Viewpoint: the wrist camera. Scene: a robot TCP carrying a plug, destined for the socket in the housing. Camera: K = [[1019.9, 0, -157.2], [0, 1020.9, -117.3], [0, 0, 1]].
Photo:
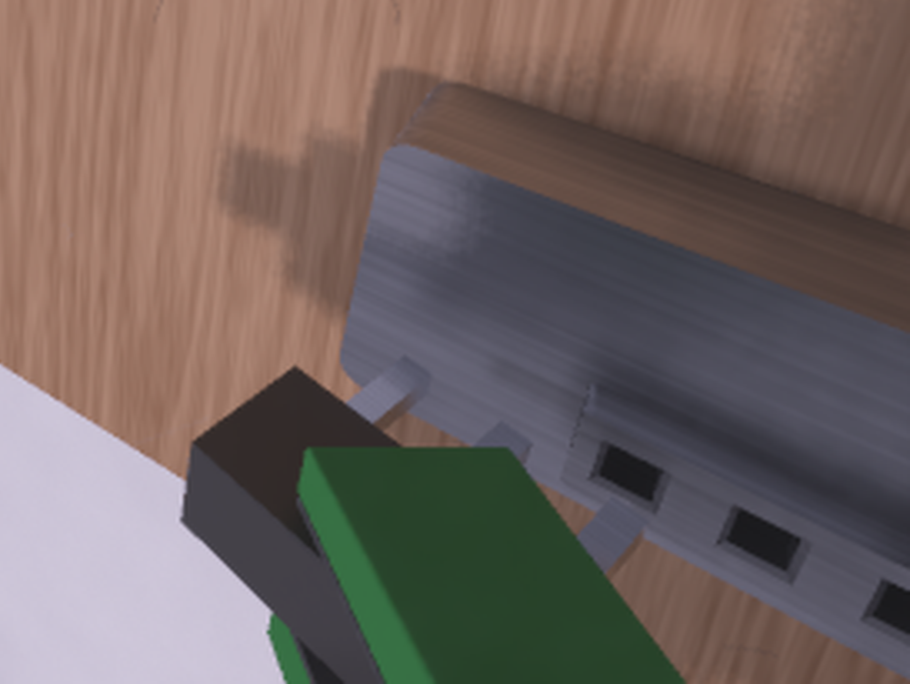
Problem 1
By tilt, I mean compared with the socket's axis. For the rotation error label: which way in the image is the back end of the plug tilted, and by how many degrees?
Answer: Left, 13.6°
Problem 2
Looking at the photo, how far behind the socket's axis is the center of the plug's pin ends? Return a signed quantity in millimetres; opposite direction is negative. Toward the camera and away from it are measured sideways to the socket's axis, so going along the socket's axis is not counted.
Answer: -2.1
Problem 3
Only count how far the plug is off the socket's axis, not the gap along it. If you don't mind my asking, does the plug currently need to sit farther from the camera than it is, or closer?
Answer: farther
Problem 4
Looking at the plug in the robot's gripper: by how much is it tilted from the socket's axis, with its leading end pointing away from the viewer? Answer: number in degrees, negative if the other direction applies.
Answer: -0.4
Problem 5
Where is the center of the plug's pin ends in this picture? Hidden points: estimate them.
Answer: (513, 441)
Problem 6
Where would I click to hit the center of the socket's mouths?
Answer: (762, 544)
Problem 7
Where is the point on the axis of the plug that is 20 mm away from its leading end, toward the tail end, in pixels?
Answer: (421, 530)
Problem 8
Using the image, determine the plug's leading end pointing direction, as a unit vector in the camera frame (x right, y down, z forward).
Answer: [0.84, -0.22, 0.50]
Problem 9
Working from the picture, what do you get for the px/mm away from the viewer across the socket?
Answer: 7.1
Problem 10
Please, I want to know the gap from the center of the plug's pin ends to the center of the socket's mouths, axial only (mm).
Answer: 4.5
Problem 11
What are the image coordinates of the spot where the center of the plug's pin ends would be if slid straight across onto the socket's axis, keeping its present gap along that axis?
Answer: (758, 574)
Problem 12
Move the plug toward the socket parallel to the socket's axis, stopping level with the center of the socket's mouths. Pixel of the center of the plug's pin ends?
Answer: (522, 418)
